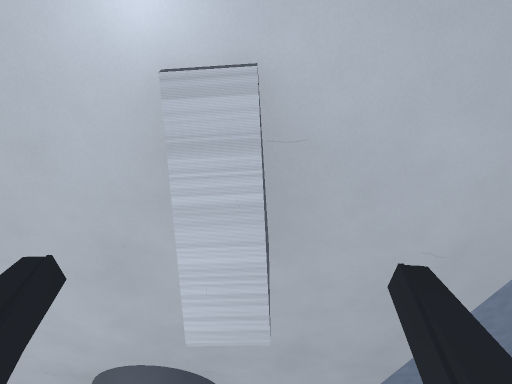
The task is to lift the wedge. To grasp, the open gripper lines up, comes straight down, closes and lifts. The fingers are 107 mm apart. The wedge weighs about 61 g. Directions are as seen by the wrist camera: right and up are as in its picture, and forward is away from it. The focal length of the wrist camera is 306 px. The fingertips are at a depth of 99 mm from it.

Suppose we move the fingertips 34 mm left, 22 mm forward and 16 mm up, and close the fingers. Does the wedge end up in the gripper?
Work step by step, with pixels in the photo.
Open fingertips: (9, 212) and (279, 218)
Their height above the table: 12 mm
Way in: clear.
The fingers overlap it by 24 mm from their tips.
Width at the pads: 30 mm
Once gripped, the pads press on it head-on.
Weight: about 61 g
Center of mass: (226, 226), 1 mm horizontally from the middle of where it's gripped
The pads can hold that.
Answer: Yes

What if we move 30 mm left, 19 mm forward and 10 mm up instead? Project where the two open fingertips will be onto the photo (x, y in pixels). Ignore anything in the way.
(14, 229) and (291, 236)

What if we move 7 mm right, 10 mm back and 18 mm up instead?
(63, 215) and (433, 223)

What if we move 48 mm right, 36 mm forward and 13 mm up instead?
(221, 216) and (465, 222)
